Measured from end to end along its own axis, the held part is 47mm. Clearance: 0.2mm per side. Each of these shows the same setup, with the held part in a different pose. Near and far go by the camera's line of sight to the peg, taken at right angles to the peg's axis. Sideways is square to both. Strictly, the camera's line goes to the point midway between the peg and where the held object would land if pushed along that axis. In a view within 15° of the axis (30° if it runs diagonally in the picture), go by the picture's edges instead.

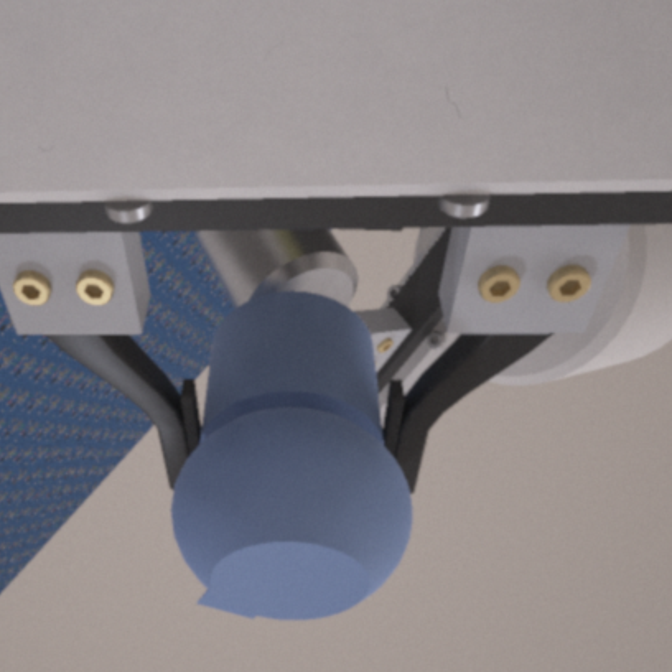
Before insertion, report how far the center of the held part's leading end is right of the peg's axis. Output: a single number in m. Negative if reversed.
-0.0065

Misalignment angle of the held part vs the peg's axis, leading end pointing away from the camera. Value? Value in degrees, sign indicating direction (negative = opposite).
18
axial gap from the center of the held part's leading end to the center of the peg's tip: 0.0082 m

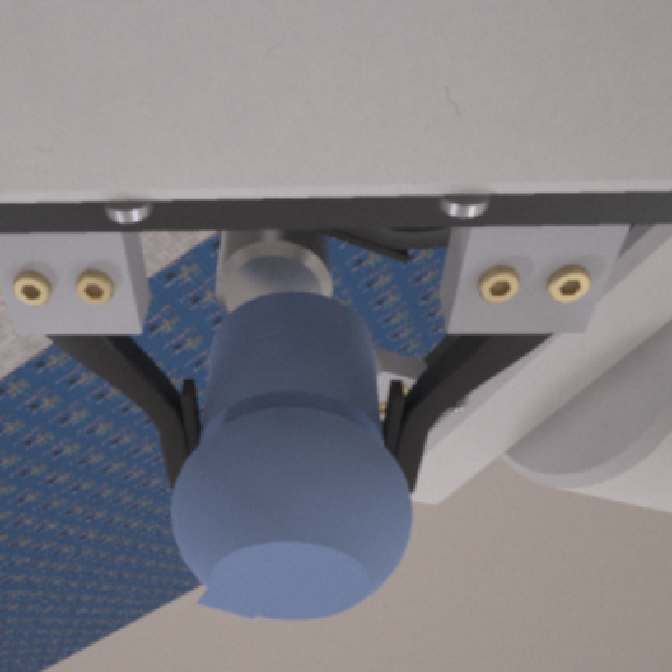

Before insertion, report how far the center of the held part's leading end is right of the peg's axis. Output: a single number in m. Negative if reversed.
0.0038

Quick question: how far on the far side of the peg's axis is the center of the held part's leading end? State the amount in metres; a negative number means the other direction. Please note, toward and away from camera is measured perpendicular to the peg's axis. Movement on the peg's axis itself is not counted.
-0.0014

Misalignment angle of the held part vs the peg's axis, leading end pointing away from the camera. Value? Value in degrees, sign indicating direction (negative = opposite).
0
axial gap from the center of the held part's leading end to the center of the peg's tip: 0.0188 m

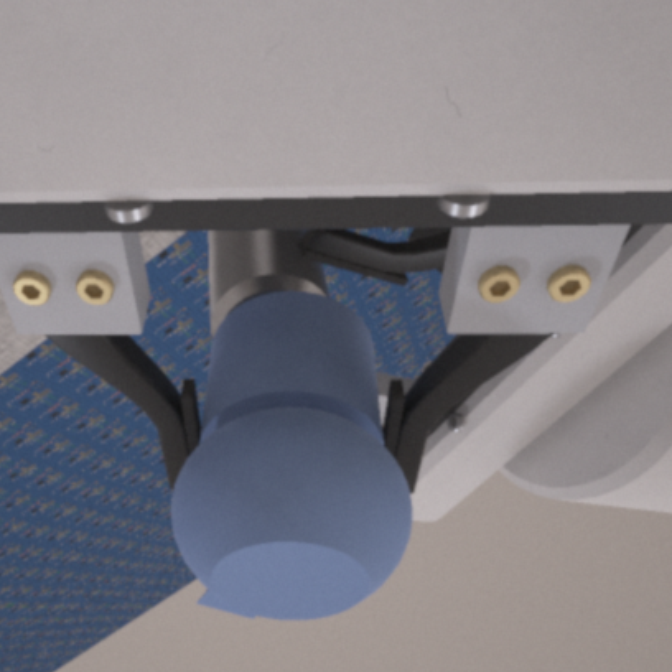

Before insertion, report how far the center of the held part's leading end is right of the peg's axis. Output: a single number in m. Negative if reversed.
0.0030

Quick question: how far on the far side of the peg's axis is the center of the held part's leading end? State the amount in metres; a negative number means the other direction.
-0.0006
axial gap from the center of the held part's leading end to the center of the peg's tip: 0.0078 m

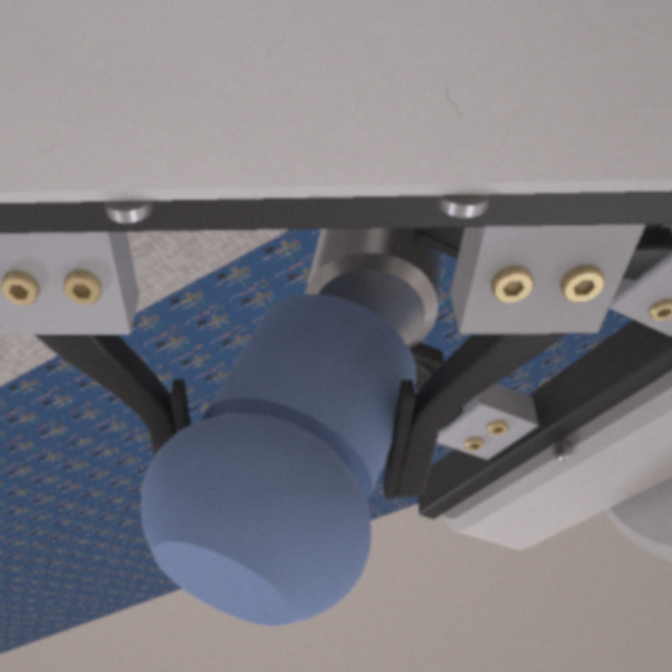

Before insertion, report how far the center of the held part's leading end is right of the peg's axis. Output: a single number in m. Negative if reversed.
-0.0045

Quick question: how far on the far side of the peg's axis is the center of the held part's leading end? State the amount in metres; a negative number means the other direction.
0.0040

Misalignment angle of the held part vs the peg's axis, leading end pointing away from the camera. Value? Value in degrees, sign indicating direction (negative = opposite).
-5
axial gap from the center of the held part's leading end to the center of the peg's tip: 0.0081 m

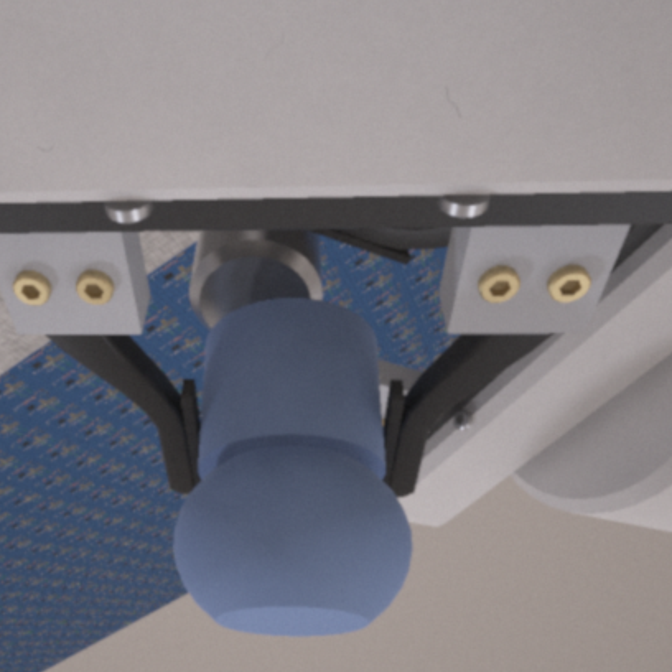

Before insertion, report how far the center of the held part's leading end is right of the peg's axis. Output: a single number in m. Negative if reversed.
0.0065

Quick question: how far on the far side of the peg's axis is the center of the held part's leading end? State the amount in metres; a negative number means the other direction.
0.0035

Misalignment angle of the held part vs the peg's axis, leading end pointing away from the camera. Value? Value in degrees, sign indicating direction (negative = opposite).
-15
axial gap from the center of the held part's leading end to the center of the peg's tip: 0.0077 m

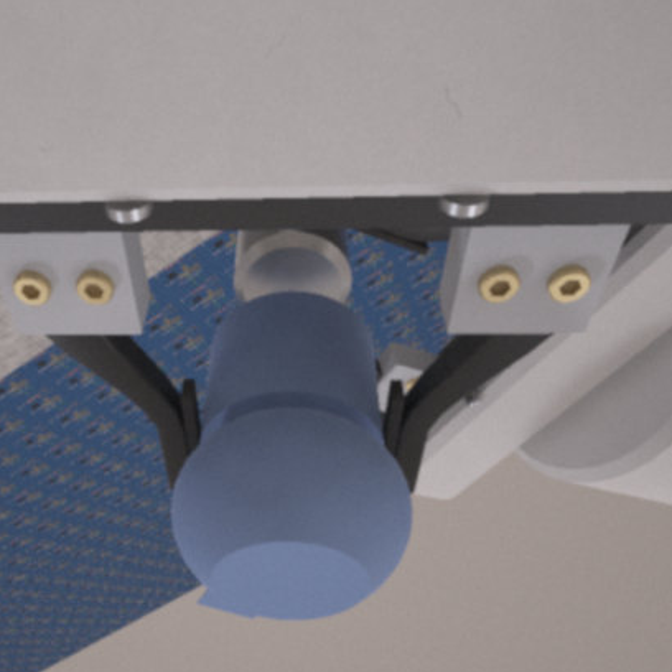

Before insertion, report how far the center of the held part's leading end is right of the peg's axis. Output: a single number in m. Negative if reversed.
0.0000

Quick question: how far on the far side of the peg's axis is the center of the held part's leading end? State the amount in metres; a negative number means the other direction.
0.0000

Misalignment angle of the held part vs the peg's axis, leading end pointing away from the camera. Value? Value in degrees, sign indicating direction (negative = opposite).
0
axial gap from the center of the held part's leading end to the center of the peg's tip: 0.0197 m

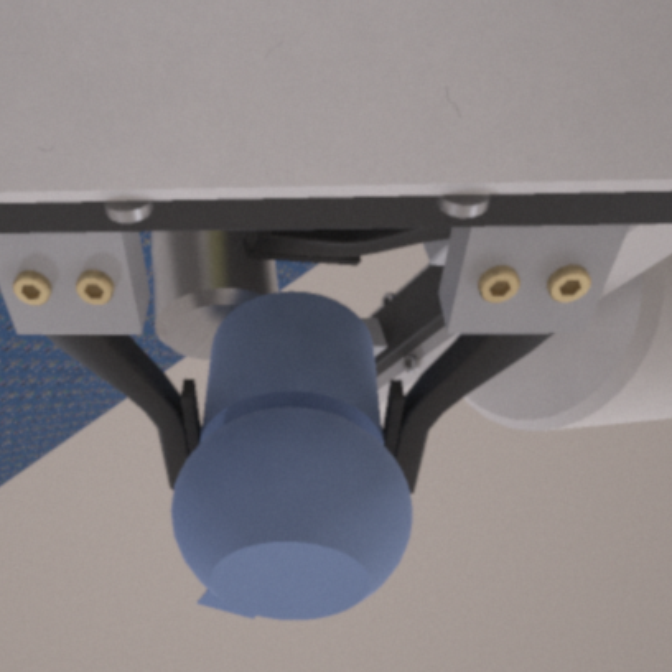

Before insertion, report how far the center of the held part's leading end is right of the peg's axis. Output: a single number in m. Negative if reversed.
0.0130

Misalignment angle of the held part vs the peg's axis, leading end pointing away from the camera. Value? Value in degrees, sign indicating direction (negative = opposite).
19
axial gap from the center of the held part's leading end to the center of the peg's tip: 0.0061 m

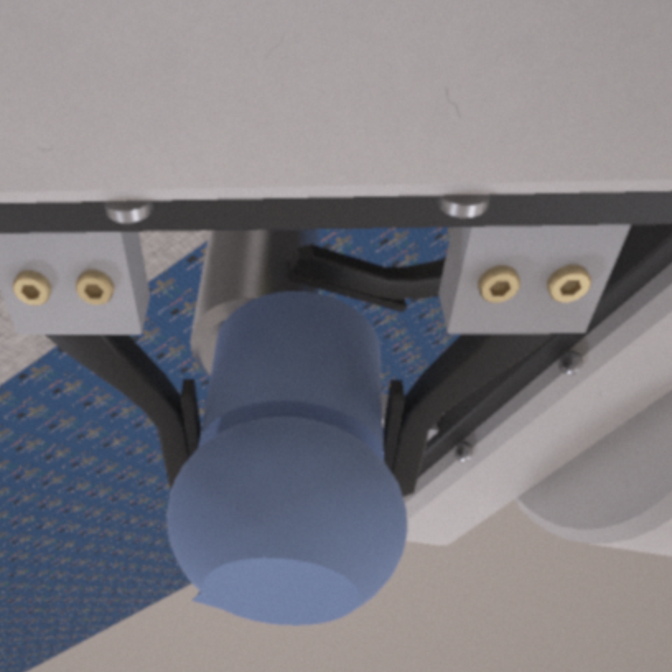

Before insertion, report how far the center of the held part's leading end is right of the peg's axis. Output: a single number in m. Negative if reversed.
0.0079

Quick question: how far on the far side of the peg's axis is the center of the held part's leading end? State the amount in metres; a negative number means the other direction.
-0.0022

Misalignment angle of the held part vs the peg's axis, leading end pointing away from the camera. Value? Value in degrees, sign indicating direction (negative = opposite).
-2
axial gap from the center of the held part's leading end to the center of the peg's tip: 0.0007 m
